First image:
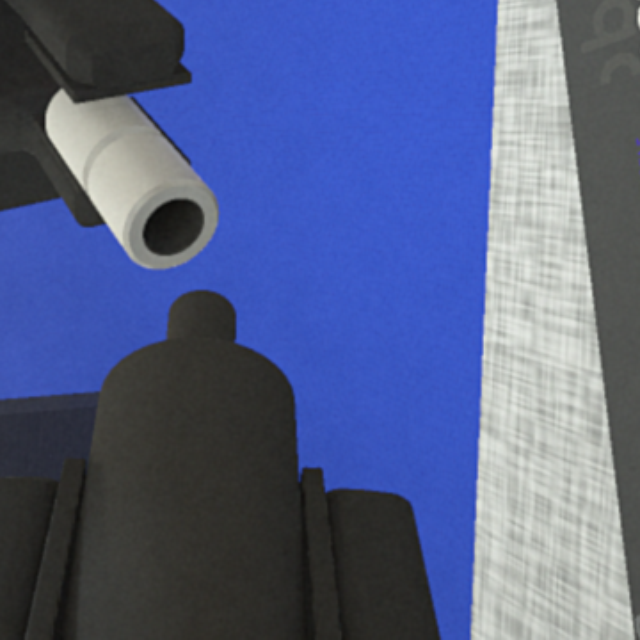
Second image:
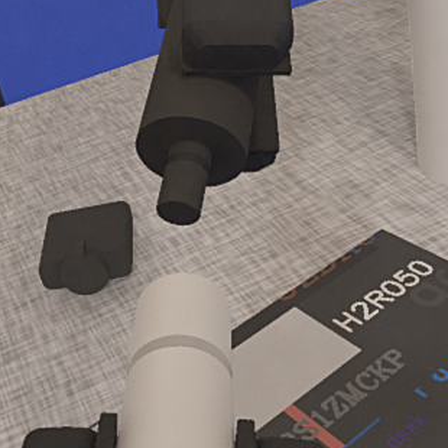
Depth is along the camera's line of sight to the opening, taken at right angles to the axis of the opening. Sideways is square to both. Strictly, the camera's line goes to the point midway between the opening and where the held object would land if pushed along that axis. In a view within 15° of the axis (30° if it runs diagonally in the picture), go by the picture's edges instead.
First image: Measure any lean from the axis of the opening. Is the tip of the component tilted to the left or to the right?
The tip is tilted to the right.

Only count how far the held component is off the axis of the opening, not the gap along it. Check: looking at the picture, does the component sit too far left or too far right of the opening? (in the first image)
Too far left

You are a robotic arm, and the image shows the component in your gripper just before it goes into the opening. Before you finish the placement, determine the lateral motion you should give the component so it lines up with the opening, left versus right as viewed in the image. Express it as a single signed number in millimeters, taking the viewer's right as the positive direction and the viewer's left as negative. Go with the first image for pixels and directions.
+2 mm

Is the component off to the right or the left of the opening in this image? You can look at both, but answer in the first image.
The left

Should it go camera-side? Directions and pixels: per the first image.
No.

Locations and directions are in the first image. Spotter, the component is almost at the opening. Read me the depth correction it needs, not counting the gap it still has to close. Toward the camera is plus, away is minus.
-3 mm
